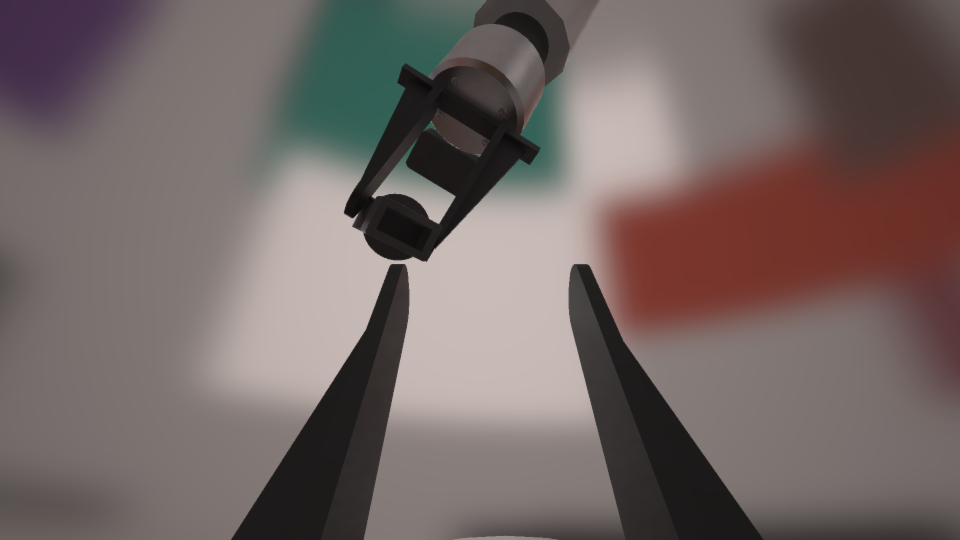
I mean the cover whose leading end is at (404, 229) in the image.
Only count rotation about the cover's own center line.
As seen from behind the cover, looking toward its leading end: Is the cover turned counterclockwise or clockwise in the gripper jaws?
Clockwise
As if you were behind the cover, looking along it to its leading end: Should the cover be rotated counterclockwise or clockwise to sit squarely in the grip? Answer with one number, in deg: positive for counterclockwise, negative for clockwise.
+4.4
